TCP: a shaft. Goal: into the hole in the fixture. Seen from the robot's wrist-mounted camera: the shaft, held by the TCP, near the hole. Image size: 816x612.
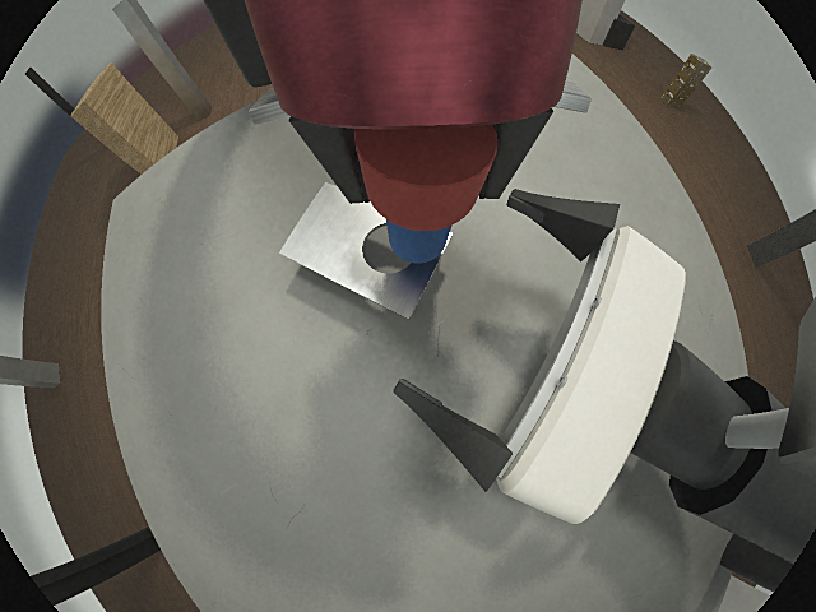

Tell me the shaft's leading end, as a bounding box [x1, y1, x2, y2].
[388, 210, 446, 263]
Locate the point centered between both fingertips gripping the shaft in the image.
[424, 189]
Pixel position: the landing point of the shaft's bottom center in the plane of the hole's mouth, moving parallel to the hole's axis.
[418, 244]
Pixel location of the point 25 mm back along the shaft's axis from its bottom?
[419, 214]
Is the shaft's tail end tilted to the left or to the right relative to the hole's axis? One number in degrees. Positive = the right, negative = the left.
+2
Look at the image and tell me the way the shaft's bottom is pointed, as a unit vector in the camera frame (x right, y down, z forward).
[0.00, 0.16, 0.99]
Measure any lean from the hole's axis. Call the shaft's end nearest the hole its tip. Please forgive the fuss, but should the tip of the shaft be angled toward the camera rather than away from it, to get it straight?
Yes
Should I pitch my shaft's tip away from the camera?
No.
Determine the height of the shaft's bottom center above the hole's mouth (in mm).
12
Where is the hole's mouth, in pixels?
[389, 247]
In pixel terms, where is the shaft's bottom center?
[417, 235]
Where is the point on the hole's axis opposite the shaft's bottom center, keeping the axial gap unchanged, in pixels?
[387, 238]
